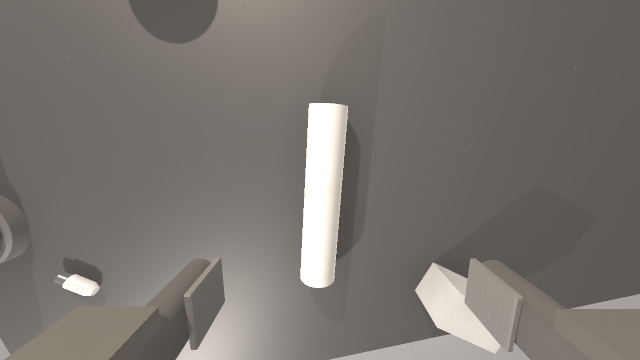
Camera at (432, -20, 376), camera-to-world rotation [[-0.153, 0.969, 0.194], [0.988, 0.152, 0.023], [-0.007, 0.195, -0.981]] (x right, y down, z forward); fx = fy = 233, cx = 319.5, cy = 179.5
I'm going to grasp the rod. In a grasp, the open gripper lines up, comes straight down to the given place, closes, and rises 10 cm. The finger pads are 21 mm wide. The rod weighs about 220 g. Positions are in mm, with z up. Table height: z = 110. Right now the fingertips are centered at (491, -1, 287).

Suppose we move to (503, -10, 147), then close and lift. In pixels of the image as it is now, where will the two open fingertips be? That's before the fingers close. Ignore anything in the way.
(270, 204) and (371, 204)

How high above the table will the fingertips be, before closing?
37 mm

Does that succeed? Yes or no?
No

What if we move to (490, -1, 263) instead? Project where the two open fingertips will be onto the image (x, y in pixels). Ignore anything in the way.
(242, 249) and (439, 250)

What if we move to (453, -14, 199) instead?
(257, 162) and (393, 162)

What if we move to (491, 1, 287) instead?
(227, 280) and (470, 281)

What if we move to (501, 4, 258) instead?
(251, 264) and (438, 265)

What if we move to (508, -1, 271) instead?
(234, 288) and (438, 289)

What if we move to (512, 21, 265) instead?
(277, 293) and (469, 294)

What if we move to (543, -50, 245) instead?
(168, 299) and (329, 300)
